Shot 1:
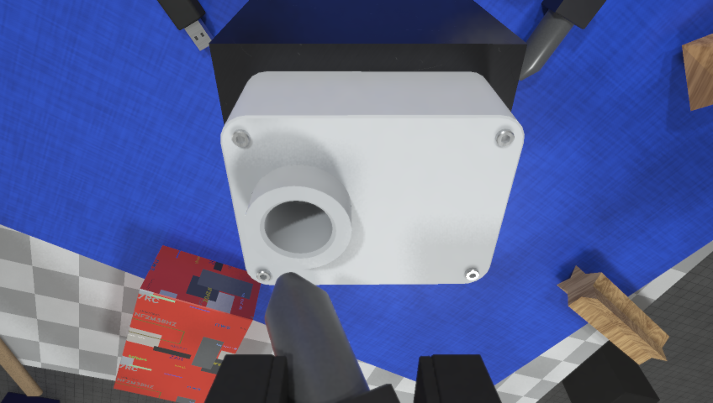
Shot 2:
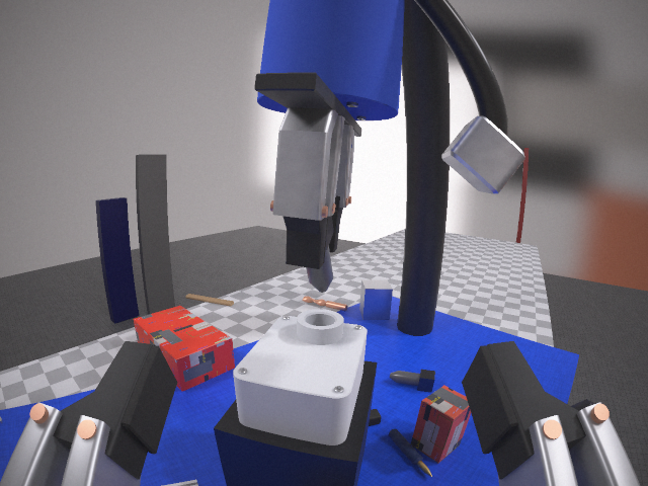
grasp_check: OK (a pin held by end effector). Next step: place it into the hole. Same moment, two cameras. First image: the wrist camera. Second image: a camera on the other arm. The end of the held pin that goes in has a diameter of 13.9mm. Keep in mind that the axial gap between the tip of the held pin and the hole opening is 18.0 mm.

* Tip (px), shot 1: (287, 280)
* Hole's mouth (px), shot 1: (298, 230)
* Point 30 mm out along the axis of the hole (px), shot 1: (284, 327)
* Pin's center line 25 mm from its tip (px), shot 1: (324, 384)
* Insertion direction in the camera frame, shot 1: [-0.01, -0.59, 0.81]
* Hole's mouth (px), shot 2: (320, 318)
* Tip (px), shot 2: (322, 289)
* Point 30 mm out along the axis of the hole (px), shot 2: (322, 269)
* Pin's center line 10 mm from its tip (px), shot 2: (320, 275)
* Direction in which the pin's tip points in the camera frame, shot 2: [0.14, 0.84, 0.52]
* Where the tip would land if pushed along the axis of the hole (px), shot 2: (321, 318)
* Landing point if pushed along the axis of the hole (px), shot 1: (295, 228)

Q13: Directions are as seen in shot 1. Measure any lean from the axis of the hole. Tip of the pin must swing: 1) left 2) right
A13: 2

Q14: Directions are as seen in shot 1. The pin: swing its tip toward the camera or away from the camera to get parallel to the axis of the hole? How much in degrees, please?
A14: Away, 1°

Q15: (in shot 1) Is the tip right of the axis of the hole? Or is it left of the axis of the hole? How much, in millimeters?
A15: Left, 0.8 mm
